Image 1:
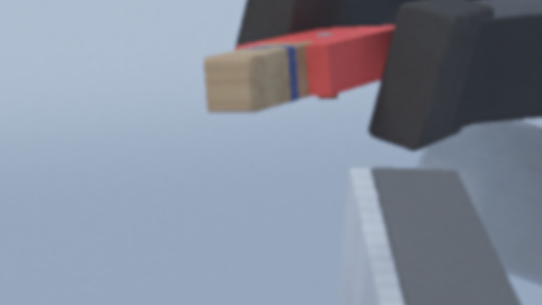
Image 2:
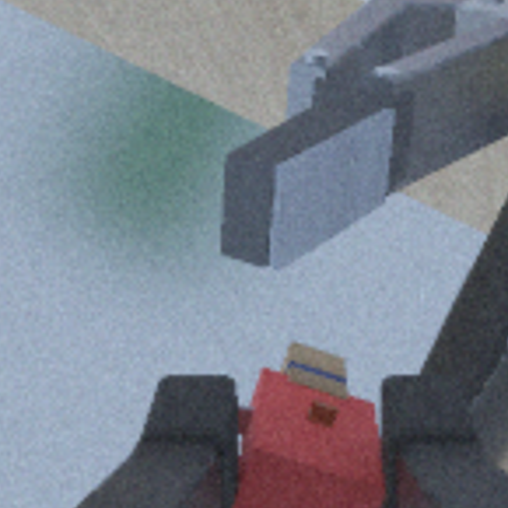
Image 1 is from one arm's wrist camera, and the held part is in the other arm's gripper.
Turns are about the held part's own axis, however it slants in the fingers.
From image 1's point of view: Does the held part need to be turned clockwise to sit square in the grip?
yes
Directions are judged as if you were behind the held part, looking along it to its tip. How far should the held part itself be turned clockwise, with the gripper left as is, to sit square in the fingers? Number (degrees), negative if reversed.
-19
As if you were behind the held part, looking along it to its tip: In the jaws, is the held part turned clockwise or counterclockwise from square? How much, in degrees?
clockwise, 19 degrees
